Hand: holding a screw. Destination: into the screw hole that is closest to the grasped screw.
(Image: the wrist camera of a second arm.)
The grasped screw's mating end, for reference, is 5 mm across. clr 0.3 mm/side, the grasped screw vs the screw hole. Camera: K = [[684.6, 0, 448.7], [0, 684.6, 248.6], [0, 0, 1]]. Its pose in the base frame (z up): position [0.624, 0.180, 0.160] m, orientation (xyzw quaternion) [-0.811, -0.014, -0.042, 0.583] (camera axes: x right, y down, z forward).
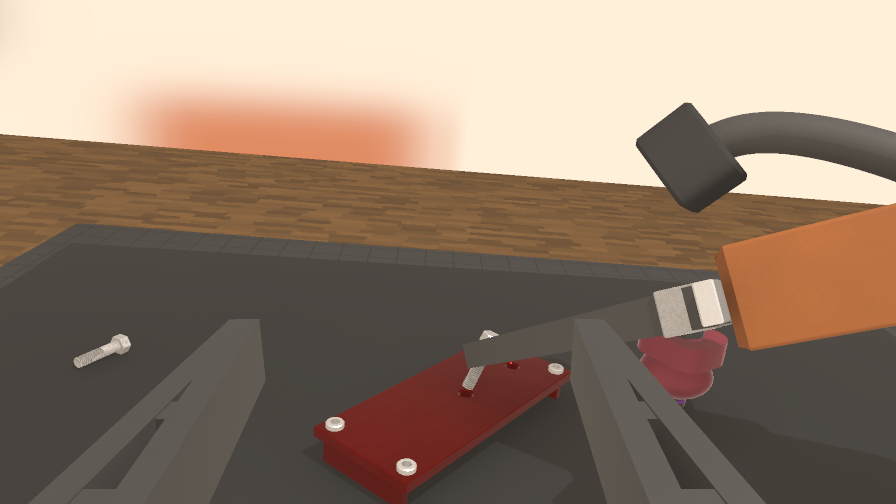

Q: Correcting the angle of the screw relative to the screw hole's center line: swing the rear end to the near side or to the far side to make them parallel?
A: near side
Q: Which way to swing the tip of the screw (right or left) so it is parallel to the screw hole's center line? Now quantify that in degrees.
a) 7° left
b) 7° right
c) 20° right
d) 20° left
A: c
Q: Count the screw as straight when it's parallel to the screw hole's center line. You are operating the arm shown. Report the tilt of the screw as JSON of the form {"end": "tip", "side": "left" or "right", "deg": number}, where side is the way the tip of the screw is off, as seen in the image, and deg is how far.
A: {"end": "tip", "side": "left", "deg": 20}
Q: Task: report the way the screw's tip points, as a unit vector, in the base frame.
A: [-0.35, -0.09, -0.93]
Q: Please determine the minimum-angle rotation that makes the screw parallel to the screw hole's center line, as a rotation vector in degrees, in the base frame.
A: [5, -21, 0]
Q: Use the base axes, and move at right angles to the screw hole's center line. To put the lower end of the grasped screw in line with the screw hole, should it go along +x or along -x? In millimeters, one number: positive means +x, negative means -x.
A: 0
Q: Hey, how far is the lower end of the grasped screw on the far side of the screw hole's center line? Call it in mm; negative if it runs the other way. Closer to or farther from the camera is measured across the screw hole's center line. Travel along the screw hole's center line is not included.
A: -2
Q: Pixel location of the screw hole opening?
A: [465, 393]
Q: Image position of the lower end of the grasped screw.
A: [467, 386]
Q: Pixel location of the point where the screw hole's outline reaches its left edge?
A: [459, 392]
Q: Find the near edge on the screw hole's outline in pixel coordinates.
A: [465, 396]
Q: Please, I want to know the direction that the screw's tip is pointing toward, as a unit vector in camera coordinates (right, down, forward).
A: [-0.43, 0.88, 0.19]
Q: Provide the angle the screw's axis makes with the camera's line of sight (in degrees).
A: 69°
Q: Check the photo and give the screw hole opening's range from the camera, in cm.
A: 29.0 cm
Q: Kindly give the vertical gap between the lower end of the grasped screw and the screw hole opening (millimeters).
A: 4 mm
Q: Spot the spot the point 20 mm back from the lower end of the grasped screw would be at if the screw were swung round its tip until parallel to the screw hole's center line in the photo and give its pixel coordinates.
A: [472, 342]
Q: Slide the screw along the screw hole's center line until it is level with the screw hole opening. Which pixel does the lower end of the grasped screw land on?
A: [466, 395]
